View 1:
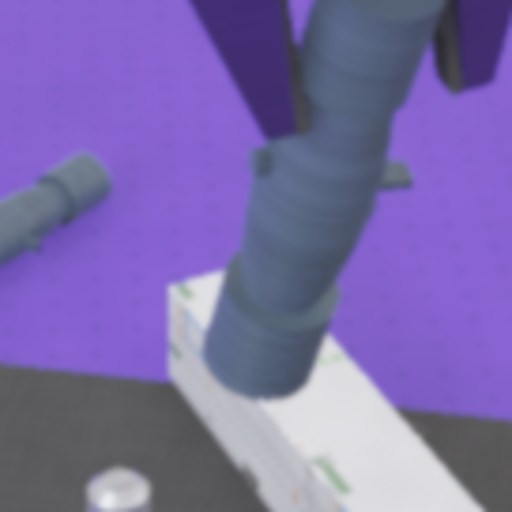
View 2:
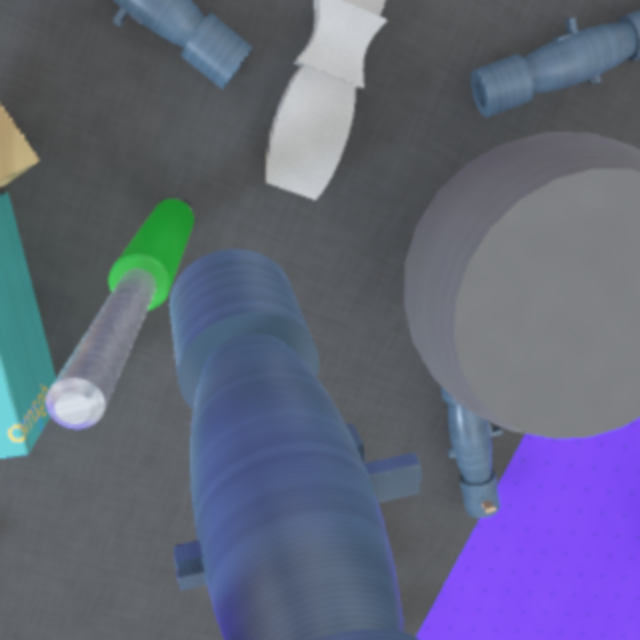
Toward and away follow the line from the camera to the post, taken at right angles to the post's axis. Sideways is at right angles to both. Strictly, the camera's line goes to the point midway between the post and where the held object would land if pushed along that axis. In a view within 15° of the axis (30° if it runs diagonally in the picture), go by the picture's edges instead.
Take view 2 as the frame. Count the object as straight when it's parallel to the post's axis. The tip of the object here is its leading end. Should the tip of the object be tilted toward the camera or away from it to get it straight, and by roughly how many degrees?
Away from the camera, 10°
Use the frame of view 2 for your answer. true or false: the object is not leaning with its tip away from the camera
true
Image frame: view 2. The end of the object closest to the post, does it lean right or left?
It leans left.
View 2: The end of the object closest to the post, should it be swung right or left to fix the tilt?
It should be swung right.
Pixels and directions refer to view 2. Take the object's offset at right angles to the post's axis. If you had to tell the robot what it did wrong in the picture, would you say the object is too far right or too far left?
I'd say it's too far right.
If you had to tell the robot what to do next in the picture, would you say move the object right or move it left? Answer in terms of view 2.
I'd say move it left.
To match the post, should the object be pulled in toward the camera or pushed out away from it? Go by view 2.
Pushed out
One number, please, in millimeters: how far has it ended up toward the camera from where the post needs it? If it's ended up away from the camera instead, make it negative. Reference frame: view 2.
+22.4 mm
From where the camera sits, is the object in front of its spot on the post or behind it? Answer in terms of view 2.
in front
